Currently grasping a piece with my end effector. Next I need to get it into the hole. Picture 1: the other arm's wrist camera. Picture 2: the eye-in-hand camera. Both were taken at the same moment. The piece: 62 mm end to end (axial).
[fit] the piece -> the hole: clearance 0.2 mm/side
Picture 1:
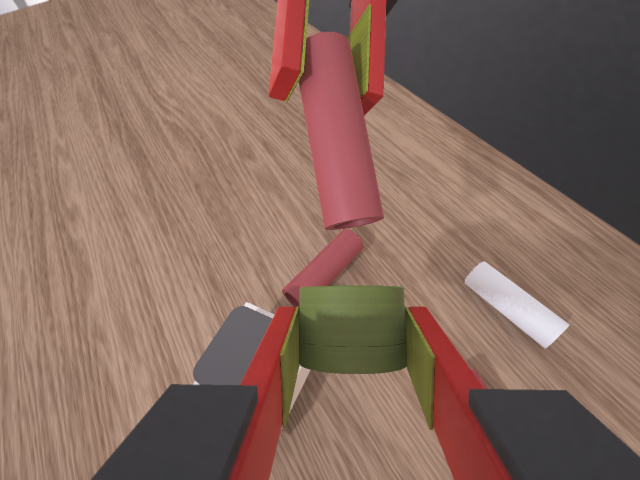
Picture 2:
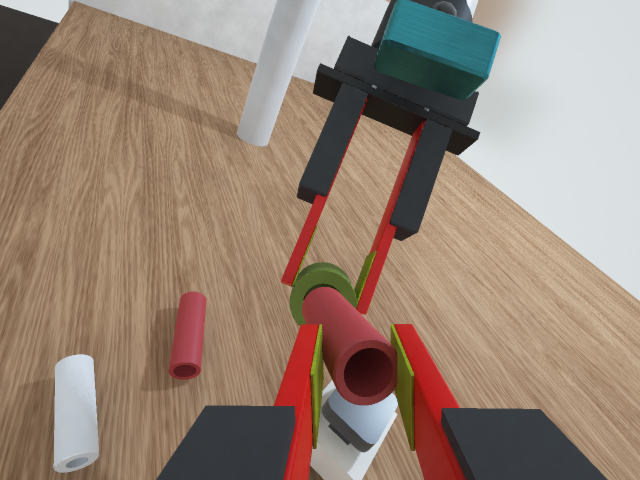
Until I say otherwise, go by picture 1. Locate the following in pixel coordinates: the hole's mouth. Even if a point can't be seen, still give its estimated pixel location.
(350, 287)
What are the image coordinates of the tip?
(354, 223)
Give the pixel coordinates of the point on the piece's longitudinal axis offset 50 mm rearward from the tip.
(327, 82)
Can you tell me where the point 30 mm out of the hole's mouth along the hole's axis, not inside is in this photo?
(349, 199)
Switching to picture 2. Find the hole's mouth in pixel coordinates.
(323, 303)
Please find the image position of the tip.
(323, 308)
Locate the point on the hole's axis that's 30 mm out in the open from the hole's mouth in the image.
(324, 323)
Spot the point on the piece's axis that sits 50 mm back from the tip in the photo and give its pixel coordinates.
(356, 354)
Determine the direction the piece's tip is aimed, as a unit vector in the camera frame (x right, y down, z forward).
[-0.17, -0.10, 0.98]
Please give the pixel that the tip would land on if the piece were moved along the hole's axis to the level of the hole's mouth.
(323, 296)
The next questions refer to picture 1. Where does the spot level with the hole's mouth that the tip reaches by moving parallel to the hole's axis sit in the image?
(355, 287)
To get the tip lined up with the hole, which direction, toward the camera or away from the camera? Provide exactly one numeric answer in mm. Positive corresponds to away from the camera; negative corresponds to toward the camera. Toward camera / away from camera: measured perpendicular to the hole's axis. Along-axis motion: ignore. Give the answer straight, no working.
3.3
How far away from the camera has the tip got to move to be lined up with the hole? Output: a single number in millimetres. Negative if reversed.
3.3
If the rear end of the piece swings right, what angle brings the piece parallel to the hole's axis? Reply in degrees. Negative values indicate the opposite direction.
9.3
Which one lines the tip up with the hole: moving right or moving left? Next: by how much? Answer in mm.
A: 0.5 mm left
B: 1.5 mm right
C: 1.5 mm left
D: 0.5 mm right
C
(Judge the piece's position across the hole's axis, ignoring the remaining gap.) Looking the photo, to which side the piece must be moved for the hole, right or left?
Left
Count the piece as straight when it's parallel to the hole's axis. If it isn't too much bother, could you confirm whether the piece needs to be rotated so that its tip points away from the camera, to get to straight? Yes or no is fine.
No
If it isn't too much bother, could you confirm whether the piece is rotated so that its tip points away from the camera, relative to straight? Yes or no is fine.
Yes
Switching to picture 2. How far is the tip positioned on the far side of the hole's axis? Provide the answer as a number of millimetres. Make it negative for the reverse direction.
-3.6
